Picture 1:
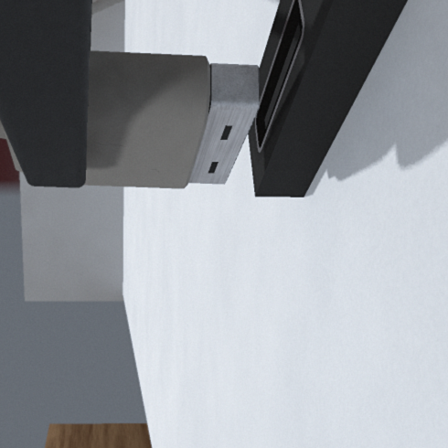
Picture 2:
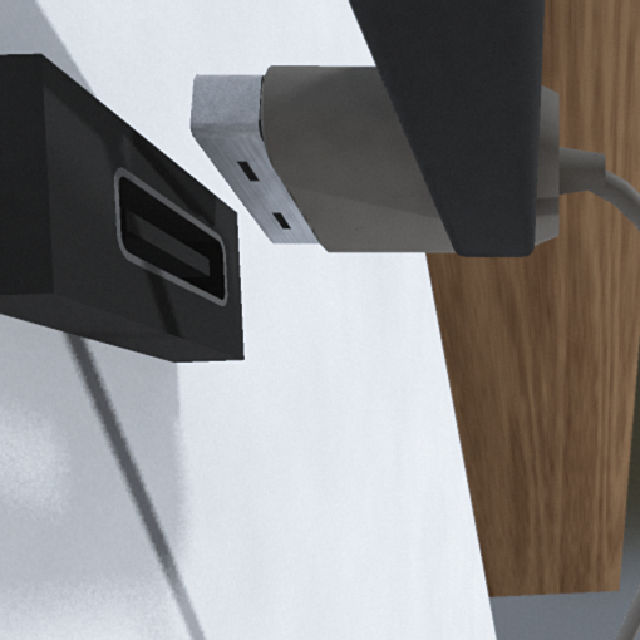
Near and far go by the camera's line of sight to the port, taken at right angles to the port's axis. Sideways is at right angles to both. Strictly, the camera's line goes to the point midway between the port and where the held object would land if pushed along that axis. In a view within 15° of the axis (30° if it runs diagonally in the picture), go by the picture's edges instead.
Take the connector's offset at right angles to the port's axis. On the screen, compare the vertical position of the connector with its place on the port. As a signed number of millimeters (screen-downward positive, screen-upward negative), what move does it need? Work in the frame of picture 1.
-8.7 mm
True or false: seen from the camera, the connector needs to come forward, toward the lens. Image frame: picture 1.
False
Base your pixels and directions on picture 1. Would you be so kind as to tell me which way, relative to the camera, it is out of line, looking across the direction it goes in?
Toward the camera
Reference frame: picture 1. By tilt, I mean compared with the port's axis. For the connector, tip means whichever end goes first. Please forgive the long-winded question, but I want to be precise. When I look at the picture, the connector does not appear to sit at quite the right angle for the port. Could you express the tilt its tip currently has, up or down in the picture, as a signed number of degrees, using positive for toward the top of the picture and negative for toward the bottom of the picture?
-1.6°
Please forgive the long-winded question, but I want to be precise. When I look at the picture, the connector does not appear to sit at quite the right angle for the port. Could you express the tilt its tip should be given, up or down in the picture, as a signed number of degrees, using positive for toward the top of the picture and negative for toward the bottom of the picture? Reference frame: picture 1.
+1.6°
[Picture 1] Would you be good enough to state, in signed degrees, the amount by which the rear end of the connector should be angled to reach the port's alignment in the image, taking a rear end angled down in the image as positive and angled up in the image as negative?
+1.6°
